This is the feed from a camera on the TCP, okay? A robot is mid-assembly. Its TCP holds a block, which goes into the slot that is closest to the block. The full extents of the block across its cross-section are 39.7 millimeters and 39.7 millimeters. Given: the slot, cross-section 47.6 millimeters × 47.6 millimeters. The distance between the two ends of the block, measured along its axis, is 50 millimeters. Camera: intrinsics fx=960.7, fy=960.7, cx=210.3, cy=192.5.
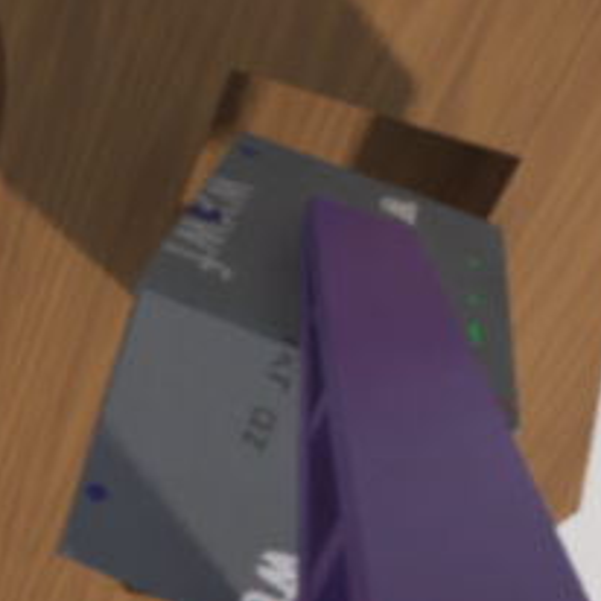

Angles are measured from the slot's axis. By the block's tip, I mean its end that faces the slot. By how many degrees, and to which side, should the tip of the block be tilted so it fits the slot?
14° to the left
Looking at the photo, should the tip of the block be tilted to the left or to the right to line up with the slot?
To the left.
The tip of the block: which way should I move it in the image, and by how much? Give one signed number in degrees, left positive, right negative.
14°
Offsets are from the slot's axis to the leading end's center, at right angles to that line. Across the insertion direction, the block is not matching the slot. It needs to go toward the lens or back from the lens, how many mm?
Toward the lens, 2.3 mm.
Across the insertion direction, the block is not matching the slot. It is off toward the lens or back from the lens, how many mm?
Back from the lens, 2.3 mm.
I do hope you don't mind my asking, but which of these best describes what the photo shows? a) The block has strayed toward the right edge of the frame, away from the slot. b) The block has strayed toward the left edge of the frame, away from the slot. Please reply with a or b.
b
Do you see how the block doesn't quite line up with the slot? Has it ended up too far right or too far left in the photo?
It's ended up too far left.
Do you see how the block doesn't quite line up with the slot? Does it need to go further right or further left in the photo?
It needs to go further right.
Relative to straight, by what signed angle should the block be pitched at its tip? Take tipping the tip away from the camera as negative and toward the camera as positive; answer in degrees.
+11°
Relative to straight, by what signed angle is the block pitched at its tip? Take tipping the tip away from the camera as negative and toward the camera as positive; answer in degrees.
-11°
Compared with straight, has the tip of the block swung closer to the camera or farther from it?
farther
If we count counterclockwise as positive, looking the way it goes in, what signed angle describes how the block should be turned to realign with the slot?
-3°
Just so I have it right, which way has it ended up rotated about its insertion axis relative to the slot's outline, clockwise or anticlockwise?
Anticlockwise
